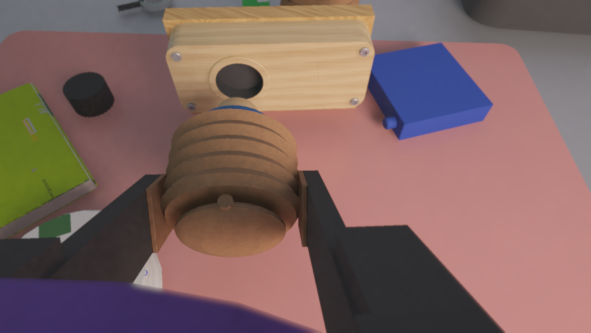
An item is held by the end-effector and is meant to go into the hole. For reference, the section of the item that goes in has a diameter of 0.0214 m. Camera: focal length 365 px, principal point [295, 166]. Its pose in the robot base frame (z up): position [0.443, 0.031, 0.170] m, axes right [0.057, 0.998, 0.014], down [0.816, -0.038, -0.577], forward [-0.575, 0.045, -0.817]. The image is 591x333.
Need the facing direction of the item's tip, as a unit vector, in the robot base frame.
[-1.00, 0.00, 0.00]
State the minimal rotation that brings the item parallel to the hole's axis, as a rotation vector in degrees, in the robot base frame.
[0, 0, 0]
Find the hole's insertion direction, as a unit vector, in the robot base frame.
[-1.00, 0.00, 0.00]
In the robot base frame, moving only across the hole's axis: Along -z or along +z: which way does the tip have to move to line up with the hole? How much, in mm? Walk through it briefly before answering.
Move right ≈ 0.5 mm, along [0.00, 0.99, -0.14]
Move to the far side ≈ 3.5 mm, along [0.00, -0.14, -0.99]
z: 0.5 × -0.14 + 3.5 × -0.99 = -3.5 mm
So: -z, 3.5 mm
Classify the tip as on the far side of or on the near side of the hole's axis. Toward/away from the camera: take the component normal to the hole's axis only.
near side
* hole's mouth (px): [239, 82]
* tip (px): [237, 111]
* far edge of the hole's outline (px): [238, 99]
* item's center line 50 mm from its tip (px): [232, 206]
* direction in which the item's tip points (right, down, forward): [-0.06, -0.82, 0.58]
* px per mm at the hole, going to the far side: 1.5
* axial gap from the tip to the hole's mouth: 24.0 mm
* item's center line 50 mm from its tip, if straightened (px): [232, 206]
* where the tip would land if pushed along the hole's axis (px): [239, 77]
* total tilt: 0°
